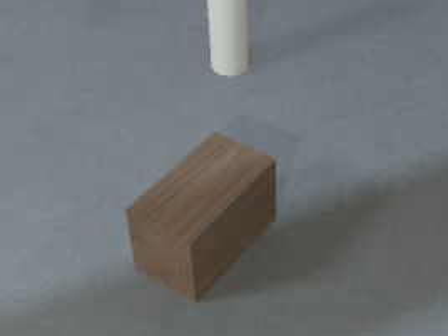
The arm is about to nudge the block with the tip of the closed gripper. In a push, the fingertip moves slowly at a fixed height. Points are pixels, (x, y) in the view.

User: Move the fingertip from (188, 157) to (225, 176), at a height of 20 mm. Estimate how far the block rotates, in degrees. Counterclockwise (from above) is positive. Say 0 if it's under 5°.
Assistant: -22
